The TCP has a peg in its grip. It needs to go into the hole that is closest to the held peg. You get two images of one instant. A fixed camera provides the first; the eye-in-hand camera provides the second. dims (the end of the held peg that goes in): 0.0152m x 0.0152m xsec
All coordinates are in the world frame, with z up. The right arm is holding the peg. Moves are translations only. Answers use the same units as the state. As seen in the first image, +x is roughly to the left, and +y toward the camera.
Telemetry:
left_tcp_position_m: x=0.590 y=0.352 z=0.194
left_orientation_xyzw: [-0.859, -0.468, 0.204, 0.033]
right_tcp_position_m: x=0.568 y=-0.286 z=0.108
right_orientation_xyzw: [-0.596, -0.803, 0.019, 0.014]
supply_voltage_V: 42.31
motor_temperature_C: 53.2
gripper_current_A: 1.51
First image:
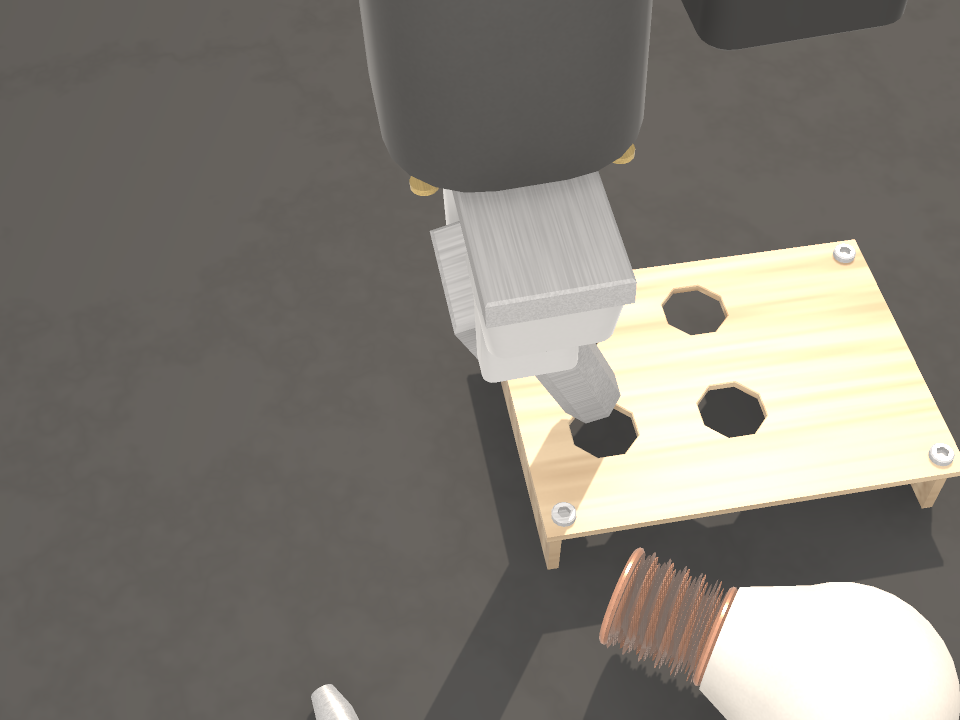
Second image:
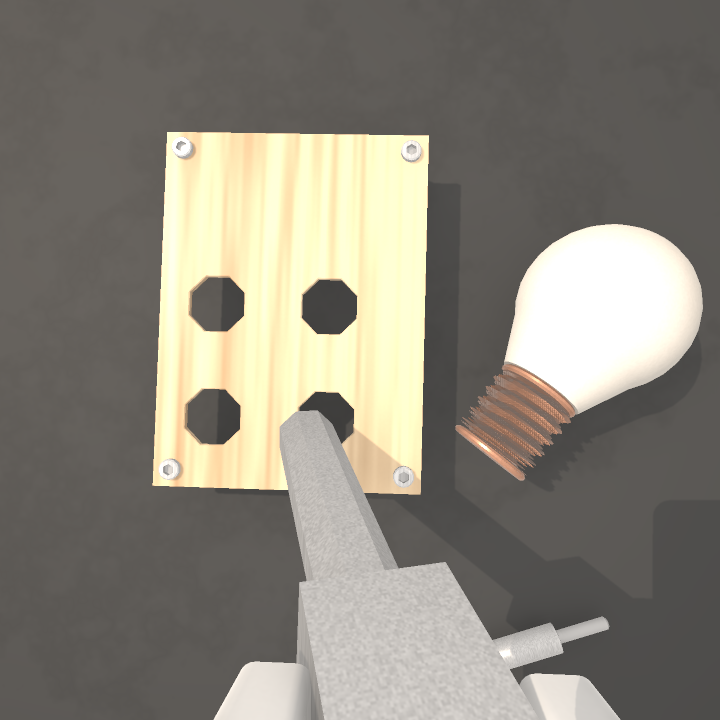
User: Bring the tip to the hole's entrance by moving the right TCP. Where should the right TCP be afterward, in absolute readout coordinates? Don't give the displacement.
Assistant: x=0.564 y=-0.282 z=0.098

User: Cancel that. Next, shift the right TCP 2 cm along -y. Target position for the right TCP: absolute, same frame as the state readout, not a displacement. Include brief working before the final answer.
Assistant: Now at x=0.568 y=-0.286 z=0.108
Move by x=0.000 y=-0.020 z=0.000
x: 0.568 + 0.000 = 0.568
y: -0.286 - 0.020 = -0.306
z: 0.108 + 0.000 = 0.108
Answer: x=0.568 y=-0.306 z=0.108

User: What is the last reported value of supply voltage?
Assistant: 42.31 V
